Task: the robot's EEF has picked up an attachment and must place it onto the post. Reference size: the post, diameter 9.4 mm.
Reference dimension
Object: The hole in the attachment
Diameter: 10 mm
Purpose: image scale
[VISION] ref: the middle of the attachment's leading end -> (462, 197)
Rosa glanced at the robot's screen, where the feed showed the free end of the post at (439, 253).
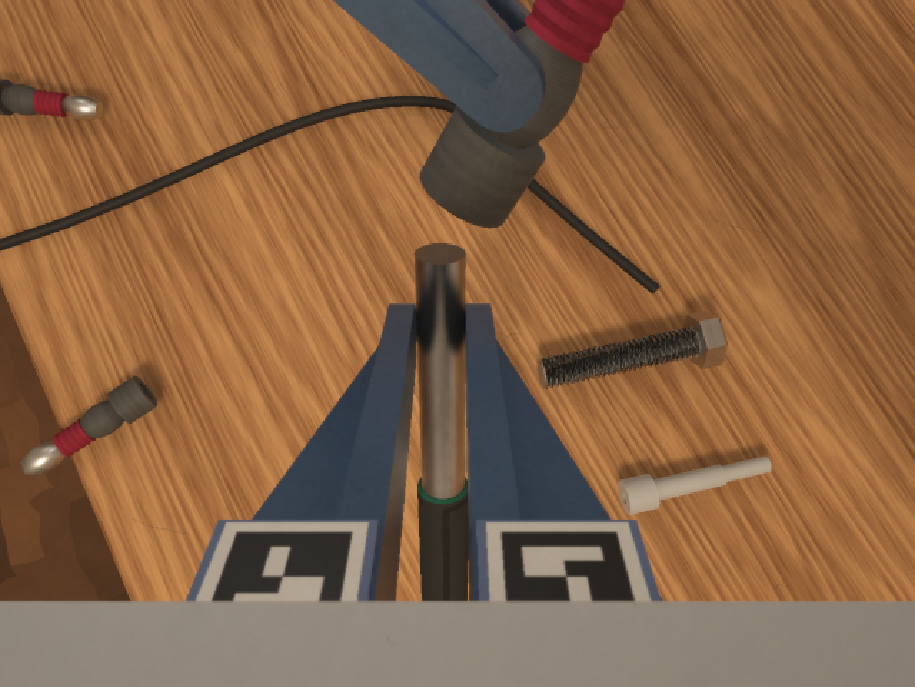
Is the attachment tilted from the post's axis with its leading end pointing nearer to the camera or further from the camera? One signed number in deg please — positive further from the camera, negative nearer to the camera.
+7
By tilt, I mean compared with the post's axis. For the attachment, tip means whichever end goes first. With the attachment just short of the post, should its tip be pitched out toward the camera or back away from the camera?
Out toward the camera
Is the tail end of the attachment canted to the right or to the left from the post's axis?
right
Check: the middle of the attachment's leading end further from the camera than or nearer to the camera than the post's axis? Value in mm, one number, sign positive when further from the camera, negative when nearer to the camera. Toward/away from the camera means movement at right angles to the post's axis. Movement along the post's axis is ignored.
+9.0
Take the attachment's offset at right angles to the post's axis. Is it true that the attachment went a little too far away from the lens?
Yes
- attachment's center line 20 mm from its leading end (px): (518, 104)
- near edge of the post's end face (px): (439, 264)
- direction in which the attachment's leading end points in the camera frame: [-0.48, 0.69, 0.54]
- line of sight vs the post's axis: 66°
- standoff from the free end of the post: 7.3 mm
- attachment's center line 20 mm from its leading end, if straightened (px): (462, 86)
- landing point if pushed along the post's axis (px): (462, 234)
